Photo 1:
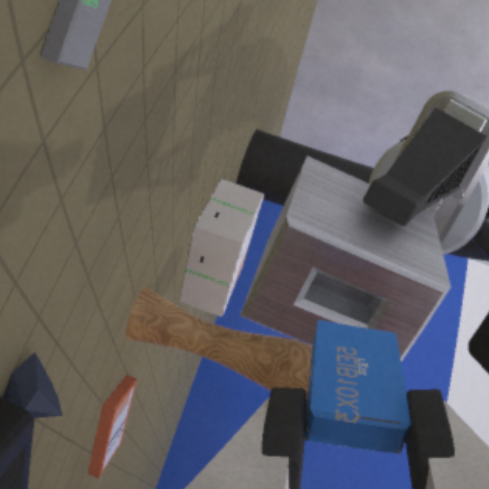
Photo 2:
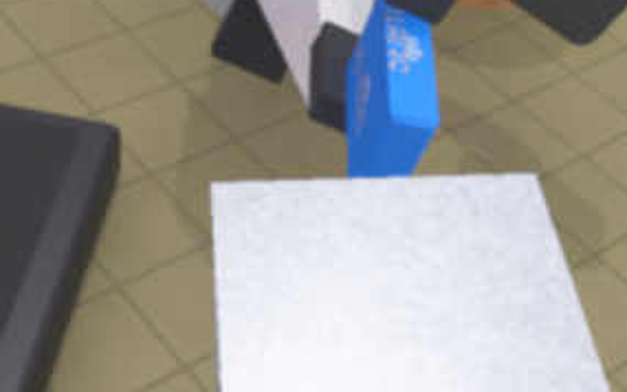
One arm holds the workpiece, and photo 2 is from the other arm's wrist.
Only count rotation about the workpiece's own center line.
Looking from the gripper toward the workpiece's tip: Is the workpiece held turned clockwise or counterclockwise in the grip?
clockwise

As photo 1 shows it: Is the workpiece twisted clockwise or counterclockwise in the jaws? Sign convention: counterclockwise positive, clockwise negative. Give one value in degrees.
-10

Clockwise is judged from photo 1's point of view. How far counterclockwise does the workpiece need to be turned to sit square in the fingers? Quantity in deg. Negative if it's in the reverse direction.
10
